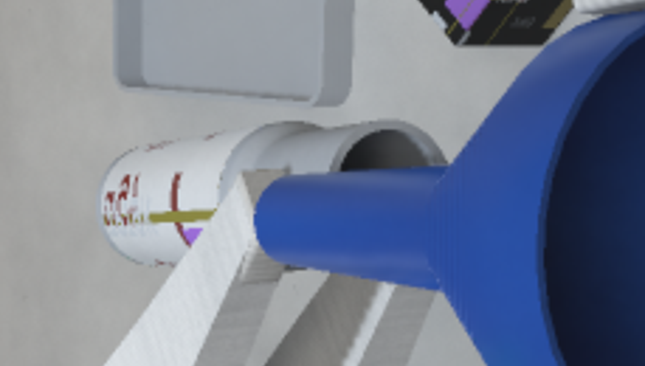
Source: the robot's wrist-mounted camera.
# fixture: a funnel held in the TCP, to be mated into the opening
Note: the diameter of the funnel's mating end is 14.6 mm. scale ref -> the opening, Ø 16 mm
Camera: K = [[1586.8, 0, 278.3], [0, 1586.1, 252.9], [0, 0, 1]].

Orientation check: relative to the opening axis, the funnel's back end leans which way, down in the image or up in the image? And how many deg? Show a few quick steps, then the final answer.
Leading end at (293, 220)
50 mm back along its center line: (548, 234)
If it were straight, that would be at (495, 213)
The difference has a component of 24.5 px down in the image
At about 9.92 px/mm, that's 24.5 / 9.92 = 2.5 mm
Its back end leans asin(2.5 / 50) = 3° that way, so its leading end points up in the image
Final answer: Down, 3°
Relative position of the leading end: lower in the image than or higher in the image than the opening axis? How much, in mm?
Lower, 3.3 mm
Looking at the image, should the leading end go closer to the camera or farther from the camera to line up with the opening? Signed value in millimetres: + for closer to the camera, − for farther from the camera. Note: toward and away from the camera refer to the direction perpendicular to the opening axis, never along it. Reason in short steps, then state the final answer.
Leading end at (293, 220), opening at (390, 189)
Gap along the axis ≈ 1.7 mm
Pushed straight in, it lands at (287, 220)
Its miss has a component of 104.3 px closer to the camera
Scale that way ≈ 6.86 px/mm
Offset = 104.3 / 6.86 = 15.2 mm
Final answer: -15.2
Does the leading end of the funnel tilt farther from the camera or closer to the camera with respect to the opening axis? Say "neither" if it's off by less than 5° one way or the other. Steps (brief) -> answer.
Leading end at (293, 220)
50 mm back along its center line: (548, 234)
If it were straight, that would be at (495, 213)
The difference has a component of 54.8 px farther from the camera
At about 8.51 px/mm, that's 54.8 / 8.51 = 6.4 mm
Its back end leans asin(6.4 / 50) = 7° that way, so its leading end points closer to the camera
Final answer: Closer
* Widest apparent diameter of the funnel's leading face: 90 px
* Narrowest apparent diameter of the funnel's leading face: 77 px
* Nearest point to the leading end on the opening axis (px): (396, 188)
